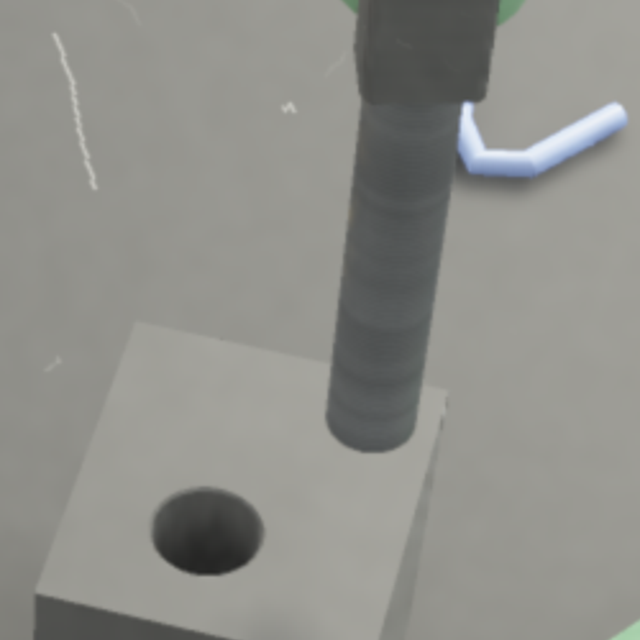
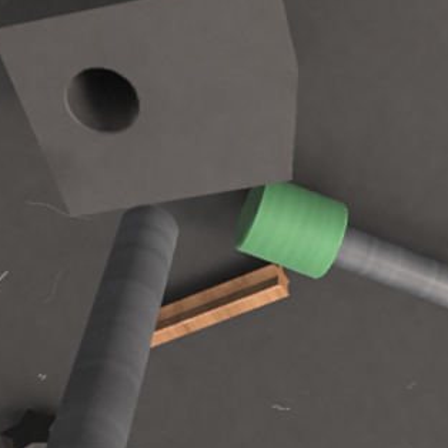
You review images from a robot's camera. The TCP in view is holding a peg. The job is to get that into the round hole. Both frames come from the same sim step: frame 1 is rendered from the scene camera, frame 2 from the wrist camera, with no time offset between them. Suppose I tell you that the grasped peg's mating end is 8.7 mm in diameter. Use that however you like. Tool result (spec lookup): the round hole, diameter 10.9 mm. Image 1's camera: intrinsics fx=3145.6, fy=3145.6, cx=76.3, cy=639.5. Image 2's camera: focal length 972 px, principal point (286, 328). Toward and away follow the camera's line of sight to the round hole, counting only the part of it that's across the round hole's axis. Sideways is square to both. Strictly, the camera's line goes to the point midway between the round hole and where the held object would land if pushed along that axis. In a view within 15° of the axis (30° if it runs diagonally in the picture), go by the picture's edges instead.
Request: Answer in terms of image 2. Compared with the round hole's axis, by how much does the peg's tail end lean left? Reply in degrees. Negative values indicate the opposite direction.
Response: 1

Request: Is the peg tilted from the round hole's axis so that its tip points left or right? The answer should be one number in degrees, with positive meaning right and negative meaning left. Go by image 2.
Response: 1

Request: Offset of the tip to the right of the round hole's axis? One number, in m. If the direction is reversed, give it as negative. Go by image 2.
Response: 0.0121
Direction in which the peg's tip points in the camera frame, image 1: [-0.01, 0.59, 0.81]
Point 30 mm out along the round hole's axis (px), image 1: (224, 323)
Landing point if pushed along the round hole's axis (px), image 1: (355, 522)
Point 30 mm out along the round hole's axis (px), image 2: (60, 213)
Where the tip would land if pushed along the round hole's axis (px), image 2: (163, 172)
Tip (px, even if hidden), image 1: (370, 423)
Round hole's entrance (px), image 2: (102, 101)
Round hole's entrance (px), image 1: (206, 531)
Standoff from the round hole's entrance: 0.0149 m
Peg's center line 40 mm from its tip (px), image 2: (93, 422)

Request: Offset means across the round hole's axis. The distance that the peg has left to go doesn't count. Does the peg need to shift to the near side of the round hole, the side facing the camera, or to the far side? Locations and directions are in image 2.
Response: near
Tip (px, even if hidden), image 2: (149, 226)
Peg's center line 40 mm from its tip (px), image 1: (410, 120)

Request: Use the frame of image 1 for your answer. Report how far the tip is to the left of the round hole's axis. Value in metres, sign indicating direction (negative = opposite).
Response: -0.0146

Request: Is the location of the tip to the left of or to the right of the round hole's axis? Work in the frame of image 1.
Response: Right
